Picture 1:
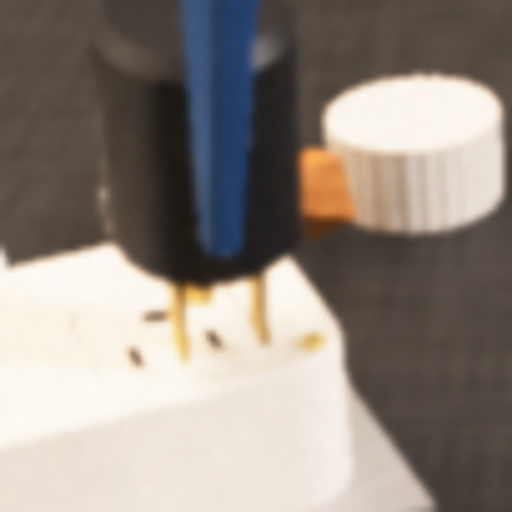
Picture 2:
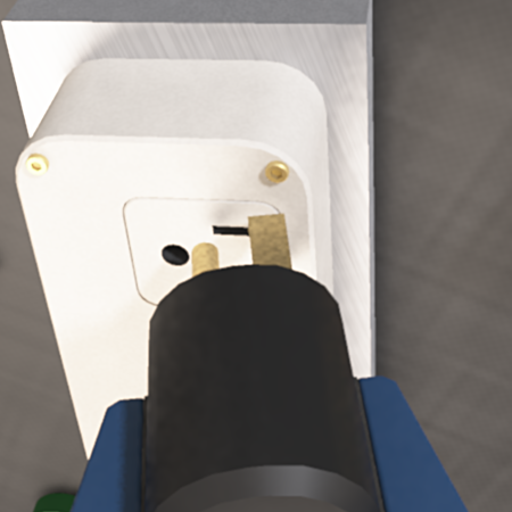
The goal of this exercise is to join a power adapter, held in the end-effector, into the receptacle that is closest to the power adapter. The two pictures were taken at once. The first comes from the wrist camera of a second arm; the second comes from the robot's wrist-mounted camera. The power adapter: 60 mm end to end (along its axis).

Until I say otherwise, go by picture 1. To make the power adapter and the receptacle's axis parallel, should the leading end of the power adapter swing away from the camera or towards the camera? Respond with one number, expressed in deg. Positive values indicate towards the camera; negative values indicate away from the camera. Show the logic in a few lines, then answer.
If it were straight, the power adapter would be seen about 60° from end-on
It's seen about 48° from end-on
Its rear end leans 60 - 48 = 12° towards the camera, so its leading end points away from the camera
=> 12
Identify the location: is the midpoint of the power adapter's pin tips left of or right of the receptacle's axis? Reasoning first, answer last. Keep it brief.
Leading end at [211, 323], receptacle at [166, 332]
Gap along the axis ≈ 3.9 mm
Pushed straight in, it lands at [213, 344]
Its miss has a component of 45.7 px right
Scale that way ≈ 6.3 px/mm
Offset = 45.7 / 6.3 = 7.3 mm
=> right
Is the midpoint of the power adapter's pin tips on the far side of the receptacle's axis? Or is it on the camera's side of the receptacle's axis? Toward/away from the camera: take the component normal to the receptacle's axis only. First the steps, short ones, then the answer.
Picture 1: leading end at [211, 323], receptacle at [166, 332]
Picture 2: leading end at [238, 247], receptacle at [206, 256]
Let g be the gap along the axis, d the offset away from picture 1's camera, and s the offset to the right in picture 1
s ≈ 7.3 mm
In picture 1 it looks 0.5 mm out along the axis: 0.87 g + 0.5 d - 0.01 s = 0.5
In picture 2 it looks 4.9 mm across the axis (right is positive): -1.0 d - 0.09 s = 4.9
Solving: g = 3.9 mm, d = -5.6 mm
=> camera's side
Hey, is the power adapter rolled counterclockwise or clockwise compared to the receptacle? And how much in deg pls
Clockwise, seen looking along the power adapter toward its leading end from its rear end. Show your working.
Across its leading end, its midline runs from [167, 333] to [254, 313]
Matched to the receptacle, that would run from [167, 333] to [254, 312]
So it's rolled about 1° clockwise
=> clockwise, 1°
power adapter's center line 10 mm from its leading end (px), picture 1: [208, 275]
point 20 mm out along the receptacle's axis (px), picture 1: [151, 222]
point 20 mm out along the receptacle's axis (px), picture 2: [184, 336]
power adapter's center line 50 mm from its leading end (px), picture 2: [259, 490]
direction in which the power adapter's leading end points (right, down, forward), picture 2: [-0.06, -0.58, 0.82]
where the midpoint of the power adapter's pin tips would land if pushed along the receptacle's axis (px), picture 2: [242, 233]
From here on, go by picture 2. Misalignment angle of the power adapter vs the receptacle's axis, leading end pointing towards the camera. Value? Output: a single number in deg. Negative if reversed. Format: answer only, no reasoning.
-3
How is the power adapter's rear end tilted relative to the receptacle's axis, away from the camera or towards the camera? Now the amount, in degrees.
towards, 3°
